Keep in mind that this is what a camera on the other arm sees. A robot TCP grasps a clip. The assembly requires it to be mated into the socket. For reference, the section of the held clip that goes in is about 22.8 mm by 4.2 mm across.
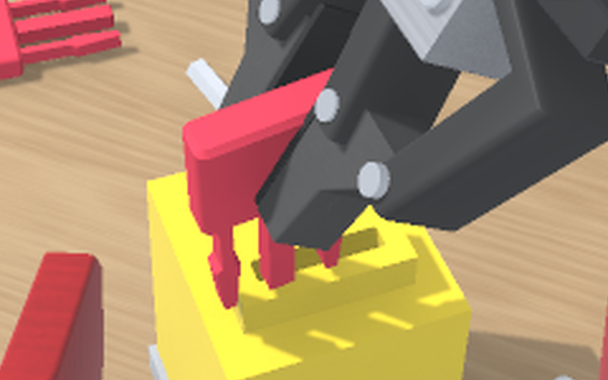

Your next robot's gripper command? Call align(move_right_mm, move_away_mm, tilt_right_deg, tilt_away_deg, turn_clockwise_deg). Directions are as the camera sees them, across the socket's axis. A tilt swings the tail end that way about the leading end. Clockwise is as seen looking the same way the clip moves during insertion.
align(6.7, 6.3, 1, 9, 4)
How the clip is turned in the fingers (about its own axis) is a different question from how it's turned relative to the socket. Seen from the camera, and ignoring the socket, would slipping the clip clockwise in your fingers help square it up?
Yes
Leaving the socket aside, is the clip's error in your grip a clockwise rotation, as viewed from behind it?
No
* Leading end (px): x=277, y=277
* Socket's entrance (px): x=318, y=253
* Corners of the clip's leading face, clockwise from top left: x=215, y=289, x=327, y=244, x=338, y=264, x=225, y=310
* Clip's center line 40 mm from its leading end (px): x=275, y=136
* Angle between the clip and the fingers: 36.0°
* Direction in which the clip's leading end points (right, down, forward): [0.02, 0.65, 0.76]
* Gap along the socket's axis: 1 mm
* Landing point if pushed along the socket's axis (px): x=277, y=281
